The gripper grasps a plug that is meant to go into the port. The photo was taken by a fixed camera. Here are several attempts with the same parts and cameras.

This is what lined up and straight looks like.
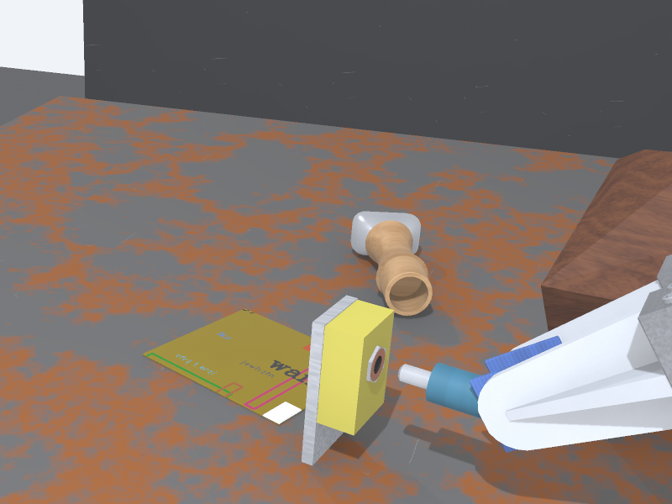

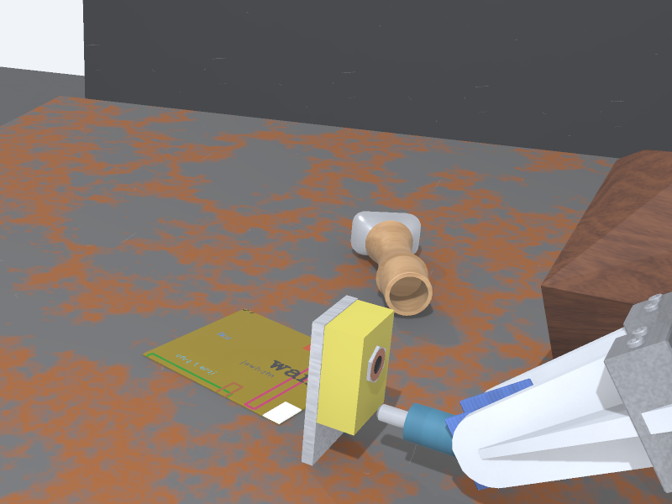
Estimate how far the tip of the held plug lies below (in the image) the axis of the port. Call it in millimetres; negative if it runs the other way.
+13.9

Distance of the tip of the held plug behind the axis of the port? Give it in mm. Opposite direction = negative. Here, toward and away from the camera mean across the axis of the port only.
+12.2

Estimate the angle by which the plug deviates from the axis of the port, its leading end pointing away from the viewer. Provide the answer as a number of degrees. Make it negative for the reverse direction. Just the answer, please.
+1
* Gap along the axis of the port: 1.1 mm

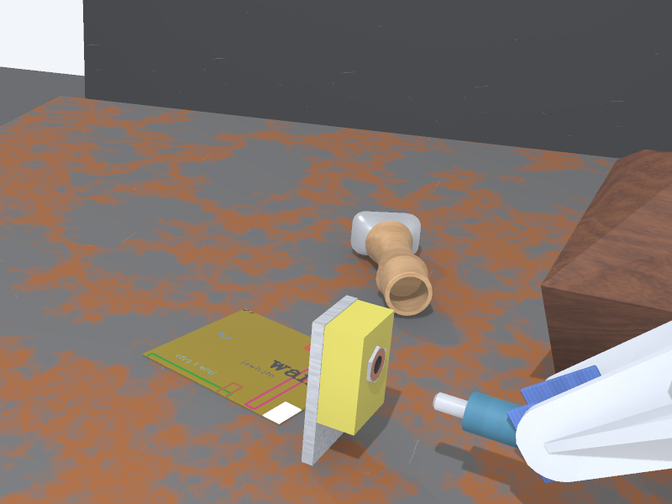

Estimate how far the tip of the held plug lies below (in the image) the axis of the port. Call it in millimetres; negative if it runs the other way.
+5.1

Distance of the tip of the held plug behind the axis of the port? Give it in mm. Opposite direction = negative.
+3.0

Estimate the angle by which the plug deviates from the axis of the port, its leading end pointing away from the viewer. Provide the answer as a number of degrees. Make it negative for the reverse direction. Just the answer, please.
0
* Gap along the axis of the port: 20.0 mm

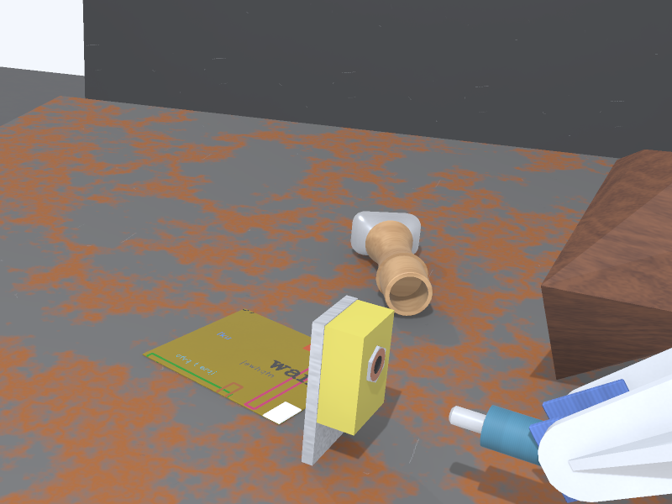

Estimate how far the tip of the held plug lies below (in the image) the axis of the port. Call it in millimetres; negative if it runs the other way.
+7.4

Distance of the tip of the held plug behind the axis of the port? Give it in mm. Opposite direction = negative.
-7.9

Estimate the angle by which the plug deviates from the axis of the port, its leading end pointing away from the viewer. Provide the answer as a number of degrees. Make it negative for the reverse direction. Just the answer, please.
0
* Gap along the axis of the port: 28.5 mm

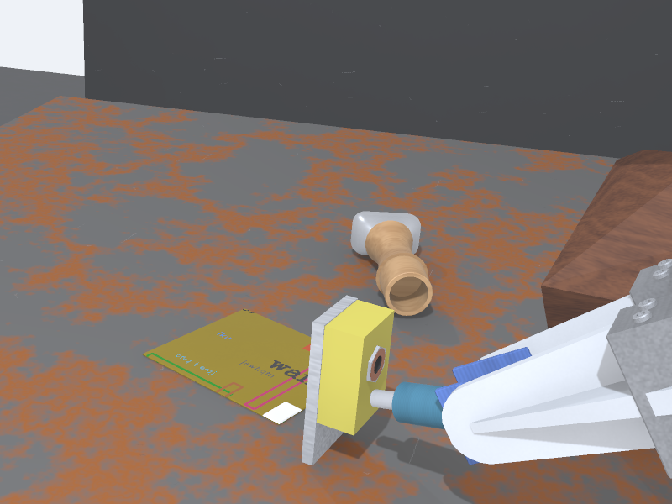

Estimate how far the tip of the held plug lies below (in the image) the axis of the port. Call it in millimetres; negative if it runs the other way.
+10.2

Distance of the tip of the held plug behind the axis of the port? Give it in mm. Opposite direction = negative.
-0.3

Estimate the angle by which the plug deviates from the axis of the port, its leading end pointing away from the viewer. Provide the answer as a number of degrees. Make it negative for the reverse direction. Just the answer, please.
+16
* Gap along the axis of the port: 1.8 mm

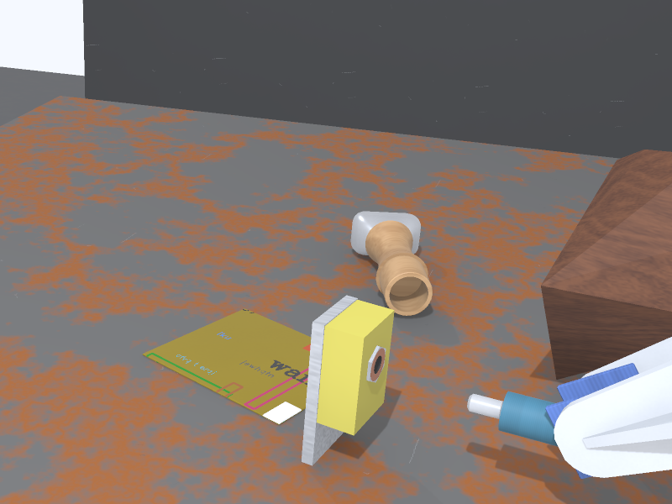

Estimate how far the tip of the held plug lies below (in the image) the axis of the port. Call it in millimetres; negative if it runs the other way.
+2.5

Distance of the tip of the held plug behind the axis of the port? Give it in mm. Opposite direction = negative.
+8.9

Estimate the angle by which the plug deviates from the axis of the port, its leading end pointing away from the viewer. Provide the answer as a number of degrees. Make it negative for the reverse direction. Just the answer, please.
-3
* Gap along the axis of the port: 28.8 mm

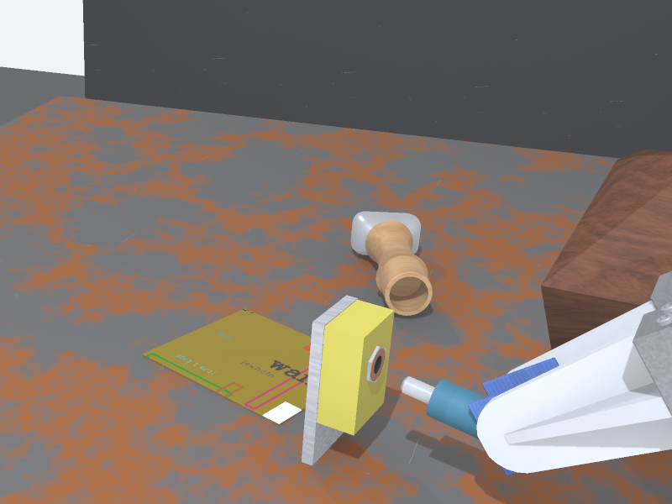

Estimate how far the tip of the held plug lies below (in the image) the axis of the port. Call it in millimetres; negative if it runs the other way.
+3.1

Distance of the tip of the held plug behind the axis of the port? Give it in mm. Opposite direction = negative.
+2.2
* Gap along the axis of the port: 9.1 mm

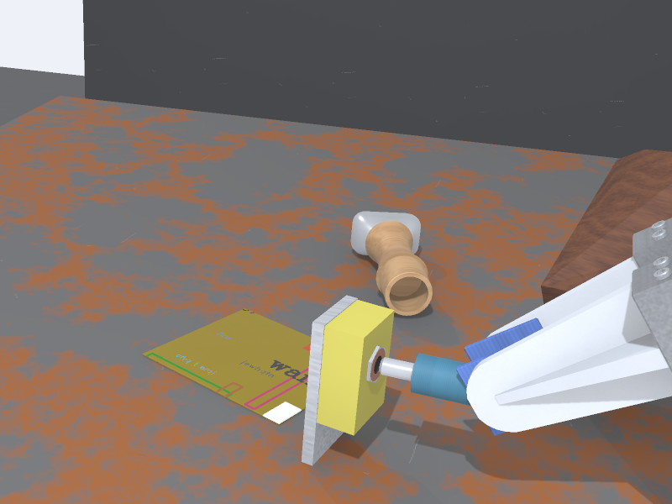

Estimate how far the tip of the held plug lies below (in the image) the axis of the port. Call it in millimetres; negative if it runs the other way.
-0.1

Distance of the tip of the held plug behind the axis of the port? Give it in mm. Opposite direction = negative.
-2.2

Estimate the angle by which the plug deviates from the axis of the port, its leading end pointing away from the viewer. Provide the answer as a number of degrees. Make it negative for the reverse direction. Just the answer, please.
-8
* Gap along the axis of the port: 1.7 mm
